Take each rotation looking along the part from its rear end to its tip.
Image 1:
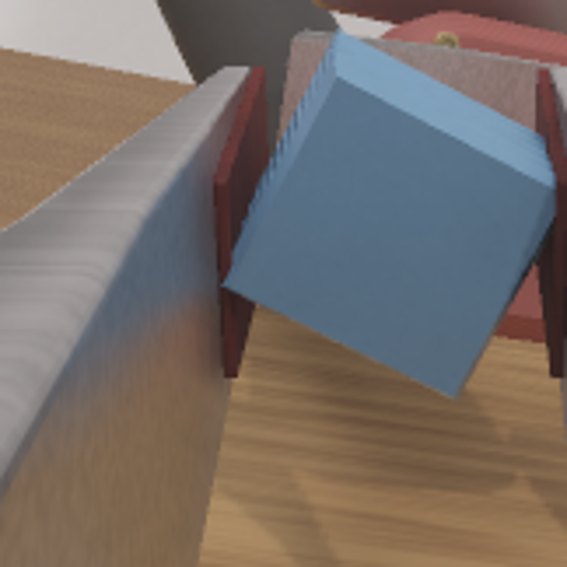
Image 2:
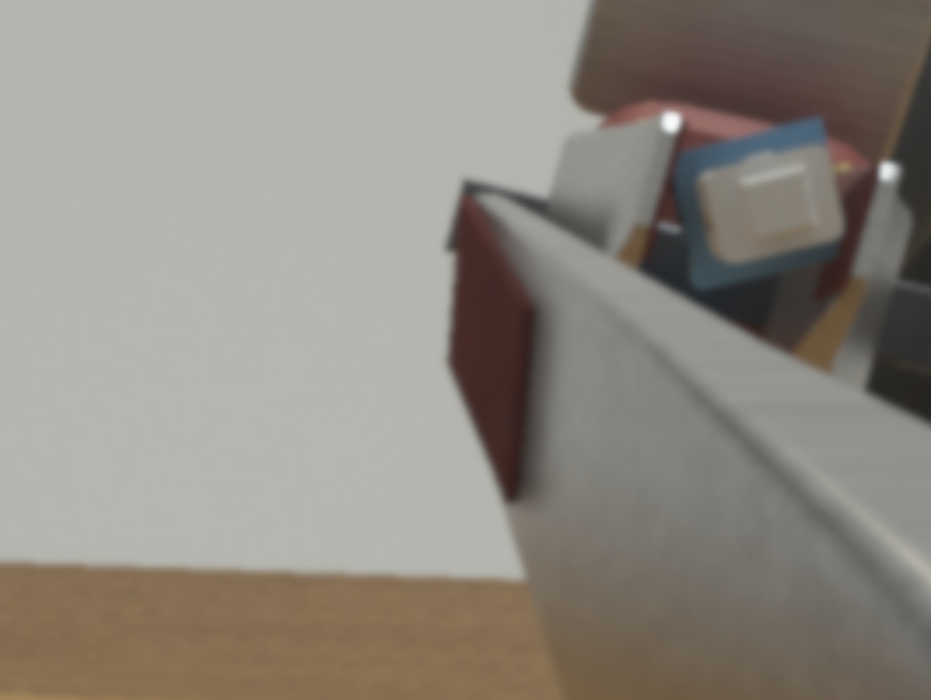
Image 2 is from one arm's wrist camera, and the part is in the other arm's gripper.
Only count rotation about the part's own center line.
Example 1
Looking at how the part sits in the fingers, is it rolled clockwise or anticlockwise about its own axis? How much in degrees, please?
27.9° clockwise
